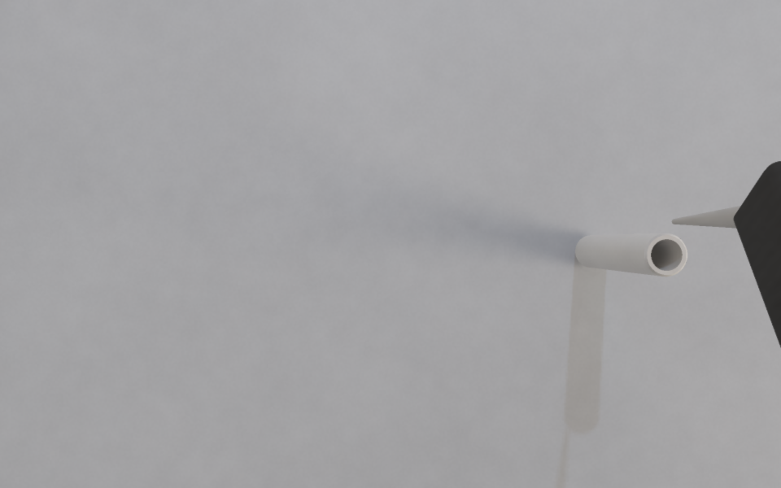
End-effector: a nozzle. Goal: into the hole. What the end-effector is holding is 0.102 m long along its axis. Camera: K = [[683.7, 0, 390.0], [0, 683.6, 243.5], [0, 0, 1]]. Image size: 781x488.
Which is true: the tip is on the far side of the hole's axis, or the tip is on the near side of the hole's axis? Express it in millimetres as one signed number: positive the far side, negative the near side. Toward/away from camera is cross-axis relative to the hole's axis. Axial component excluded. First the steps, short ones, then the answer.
Tip at (674, 221), hole at (666, 255)
Gap along the axis ≈ 10.6 mm
Pushed straight in, it lands at (651, 223)
Its miss has a component of 14.5 px to the near side
Scale that way ≈ 4.82 px/mm
Offset = 14.5 / 4.82 = 3.0 mm
Answer: -3.0
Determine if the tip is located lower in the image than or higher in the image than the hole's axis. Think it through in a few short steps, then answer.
Tip at (674, 221), hole at (666, 255)
Gap along the axis ≈ 10.6 mm
Pushed straight in, it lands at (651, 223)
Its miss has a component of 32.1 px toward the top of the picture
Scale that way ≈ 4.87 px/mm
Offset = 32.1 / 4.87 = 6.6 mm
Answer: Higher
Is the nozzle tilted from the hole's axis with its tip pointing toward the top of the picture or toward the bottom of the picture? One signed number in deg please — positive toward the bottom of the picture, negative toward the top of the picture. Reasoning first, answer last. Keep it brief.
Tip at (674, 221)
20 mm back along its center line: (723, 218)
If it were straight, that would be at (729, 218)
The difference has a component of 0.2 px toward the bottom of the picture
At about 6.23 px/mm, that's 0.2 / 6.23 = 0.0 mm
Its back end leans asin(0.0 / 20) = 0° that way
Answer: 0
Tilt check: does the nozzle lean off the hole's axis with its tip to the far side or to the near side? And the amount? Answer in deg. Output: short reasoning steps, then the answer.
If it were straight, the nozzle would be seen about 24° from end-on
It's seen about 21° from end-on
Its back end leans 24 - 21 = 3° to the near side, so its tip points to the far side
Answer: Far side, 3°
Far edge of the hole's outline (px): (682, 254)
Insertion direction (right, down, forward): [-0.02, 0.00, 1.00]
